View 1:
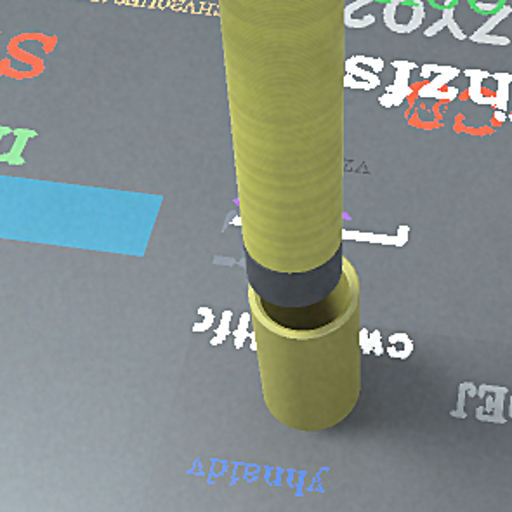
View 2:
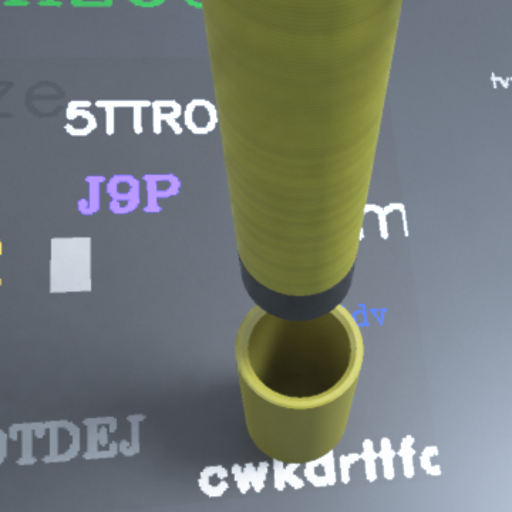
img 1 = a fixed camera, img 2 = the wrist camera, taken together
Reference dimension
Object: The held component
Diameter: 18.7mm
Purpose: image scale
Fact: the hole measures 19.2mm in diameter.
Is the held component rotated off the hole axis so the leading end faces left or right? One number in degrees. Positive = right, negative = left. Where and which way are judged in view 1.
-1
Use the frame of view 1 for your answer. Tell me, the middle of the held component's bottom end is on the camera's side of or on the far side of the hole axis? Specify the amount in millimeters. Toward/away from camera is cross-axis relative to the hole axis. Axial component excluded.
Camera's side, 7 mm
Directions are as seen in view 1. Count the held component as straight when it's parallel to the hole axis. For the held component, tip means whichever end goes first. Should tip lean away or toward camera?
away
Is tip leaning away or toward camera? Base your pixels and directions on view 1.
toward
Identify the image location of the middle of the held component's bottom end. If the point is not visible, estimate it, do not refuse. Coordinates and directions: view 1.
x=294, y=270
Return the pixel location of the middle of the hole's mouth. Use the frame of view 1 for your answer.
x=304, y=288
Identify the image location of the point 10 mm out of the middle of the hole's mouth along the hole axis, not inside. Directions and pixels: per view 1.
x=302, y=263
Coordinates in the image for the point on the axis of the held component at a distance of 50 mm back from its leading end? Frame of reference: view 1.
x=286, y=91
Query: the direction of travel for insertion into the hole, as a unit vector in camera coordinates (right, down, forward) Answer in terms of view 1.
[-0.04, 0.63, 0.78]
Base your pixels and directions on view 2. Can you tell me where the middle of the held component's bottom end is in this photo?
x=297, y=271
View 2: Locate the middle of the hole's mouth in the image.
x=300, y=347
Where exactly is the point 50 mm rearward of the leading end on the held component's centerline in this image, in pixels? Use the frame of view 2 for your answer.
x=300, y=94
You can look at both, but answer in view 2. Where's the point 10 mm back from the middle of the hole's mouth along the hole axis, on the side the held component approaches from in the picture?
x=300, y=327
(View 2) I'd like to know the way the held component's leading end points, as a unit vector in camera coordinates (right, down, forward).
[-0.15, 0.27, 0.95]
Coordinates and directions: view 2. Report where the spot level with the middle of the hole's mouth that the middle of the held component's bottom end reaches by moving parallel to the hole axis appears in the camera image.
x=296, y=313
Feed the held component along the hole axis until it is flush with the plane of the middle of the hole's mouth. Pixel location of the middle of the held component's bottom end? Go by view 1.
x=298, y=316
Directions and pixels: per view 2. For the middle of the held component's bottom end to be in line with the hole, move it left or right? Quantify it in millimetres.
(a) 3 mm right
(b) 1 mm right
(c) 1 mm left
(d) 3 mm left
b
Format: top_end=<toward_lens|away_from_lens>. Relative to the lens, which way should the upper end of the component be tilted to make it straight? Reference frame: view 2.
top_end=away_from_lens
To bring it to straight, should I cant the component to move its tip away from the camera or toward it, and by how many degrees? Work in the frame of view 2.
Tip toward the camera, 3°
